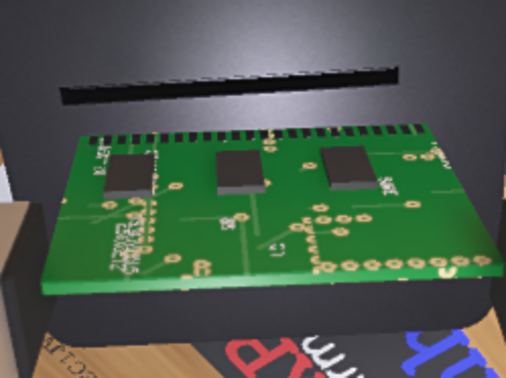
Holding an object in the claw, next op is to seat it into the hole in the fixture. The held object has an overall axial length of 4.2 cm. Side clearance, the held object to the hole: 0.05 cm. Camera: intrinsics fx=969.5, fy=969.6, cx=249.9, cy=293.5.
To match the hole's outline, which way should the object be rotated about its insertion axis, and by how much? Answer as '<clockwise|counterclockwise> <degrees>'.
counterclockwise 3
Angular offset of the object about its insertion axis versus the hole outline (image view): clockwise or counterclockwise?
clockwise
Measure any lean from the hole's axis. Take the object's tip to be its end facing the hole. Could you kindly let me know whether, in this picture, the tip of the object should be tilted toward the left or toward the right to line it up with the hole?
The tip should be tilted toward the right.
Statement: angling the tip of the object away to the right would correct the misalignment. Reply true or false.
true
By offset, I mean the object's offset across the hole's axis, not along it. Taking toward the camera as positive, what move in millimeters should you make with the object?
3.3 mm
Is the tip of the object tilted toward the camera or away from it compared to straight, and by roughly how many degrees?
Away from the camera, 4°
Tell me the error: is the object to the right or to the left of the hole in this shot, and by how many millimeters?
To the right, 4.2 millimeters
